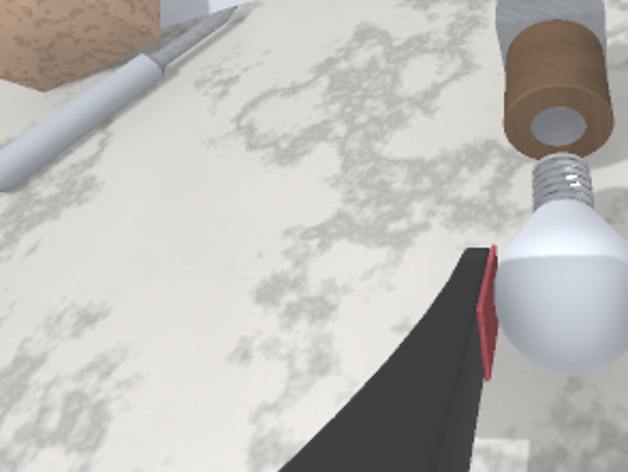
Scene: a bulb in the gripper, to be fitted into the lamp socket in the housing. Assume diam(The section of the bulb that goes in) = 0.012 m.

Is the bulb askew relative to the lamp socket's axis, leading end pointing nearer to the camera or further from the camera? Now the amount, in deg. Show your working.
If it were straight, the bulb would be seen about 49° from end-on
It's seen about 50° from end-on
Its back end leans 50 - 49 = 1° further from the camera, so its leading end points nearer to the camera
So: nearer, 1 deg
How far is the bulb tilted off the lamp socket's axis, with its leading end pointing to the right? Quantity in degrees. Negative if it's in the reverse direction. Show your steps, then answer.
Leading end at (560, 170)
30 mm back along its center line: (570, 307)
If it were straight, that would be at (568, 306)
The difference has a component of 2.2 px to the right
At about 6.01 px/mm, that's 2.2 / 6.01 = 0.4 mm
Its back end leans asin(0.4 / 30) = 1° that way, so its leading end points to the left
So: -1
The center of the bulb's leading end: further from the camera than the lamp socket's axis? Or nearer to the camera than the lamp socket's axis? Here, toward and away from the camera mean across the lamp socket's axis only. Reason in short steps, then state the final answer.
Leading end at (560, 170), lamp socket at (558, 127)
Gap along the axis ≈ 16.0 mm
Pushed straight in, it lands at (557, 116)
Its miss has a component of 10.7 px nearer to the camera
Scale that way ≈ 3.17 px/mm
Offset = 10.7 / 3.17 = 3.4 mm
So: nearer
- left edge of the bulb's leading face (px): (532, 172)
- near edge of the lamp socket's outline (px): (557, 106)
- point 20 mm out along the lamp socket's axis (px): (562, 195)
